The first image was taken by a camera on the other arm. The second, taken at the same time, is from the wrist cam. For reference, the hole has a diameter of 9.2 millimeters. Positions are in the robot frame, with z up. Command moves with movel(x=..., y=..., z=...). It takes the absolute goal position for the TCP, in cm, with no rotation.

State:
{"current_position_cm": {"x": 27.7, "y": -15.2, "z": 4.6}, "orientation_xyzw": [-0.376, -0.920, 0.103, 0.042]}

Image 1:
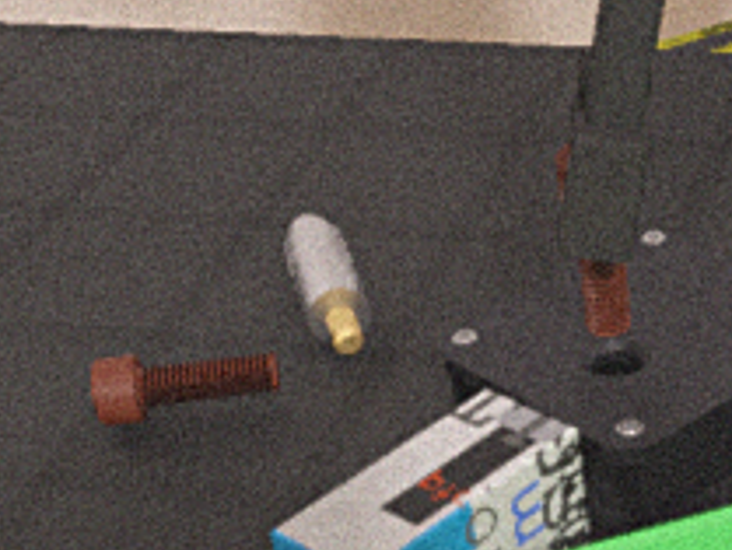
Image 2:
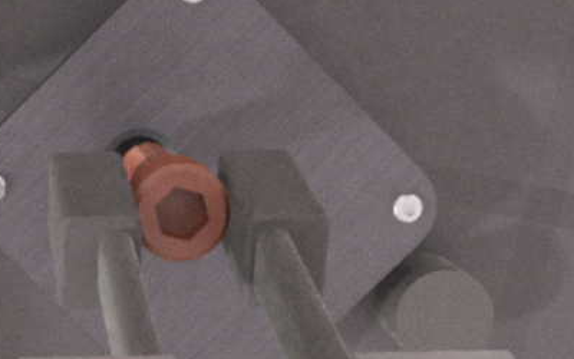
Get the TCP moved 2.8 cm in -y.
movel(x=27.7, y=-18.0, z=4.6)
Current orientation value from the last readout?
[-0.376, -0.920, 0.103, 0.042]
